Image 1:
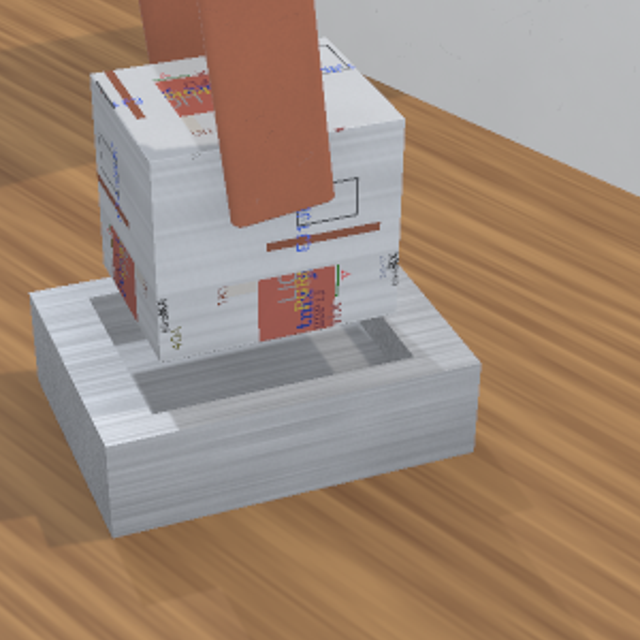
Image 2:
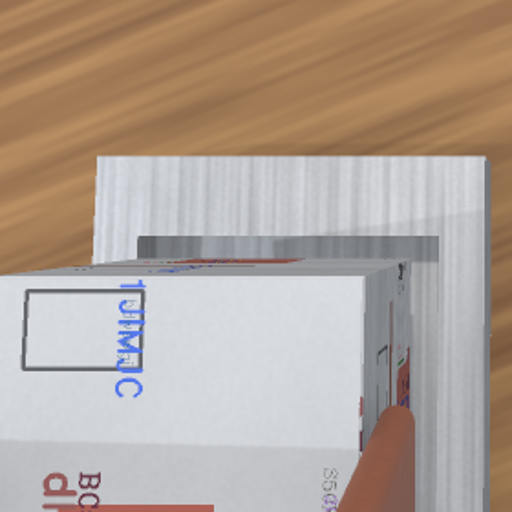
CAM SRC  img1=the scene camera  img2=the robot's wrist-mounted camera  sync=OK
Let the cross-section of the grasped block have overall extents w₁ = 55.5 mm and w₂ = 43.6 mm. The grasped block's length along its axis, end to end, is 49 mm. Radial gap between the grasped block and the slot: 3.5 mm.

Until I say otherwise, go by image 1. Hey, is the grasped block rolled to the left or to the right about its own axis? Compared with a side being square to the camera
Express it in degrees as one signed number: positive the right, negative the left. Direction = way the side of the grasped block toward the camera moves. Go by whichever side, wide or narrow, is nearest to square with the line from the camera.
19
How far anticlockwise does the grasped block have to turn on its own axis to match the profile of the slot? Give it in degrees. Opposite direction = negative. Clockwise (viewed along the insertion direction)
0
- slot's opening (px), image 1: [247, 326]
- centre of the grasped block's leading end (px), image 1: [246, 289]
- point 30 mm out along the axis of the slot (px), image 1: [245, 213]
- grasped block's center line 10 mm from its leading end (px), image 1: [246, 251]
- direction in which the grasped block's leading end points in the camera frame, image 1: [-0.01, 0.80, 0.60]
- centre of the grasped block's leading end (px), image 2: [268, 439]
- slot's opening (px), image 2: [283, 427]
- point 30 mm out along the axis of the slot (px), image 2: [235, 467]
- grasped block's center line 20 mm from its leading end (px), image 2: [234, 468]
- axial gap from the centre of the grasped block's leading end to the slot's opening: 10 mm
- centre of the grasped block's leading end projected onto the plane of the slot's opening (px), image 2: [283, 427]
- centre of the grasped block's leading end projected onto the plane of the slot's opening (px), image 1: [247, 326]
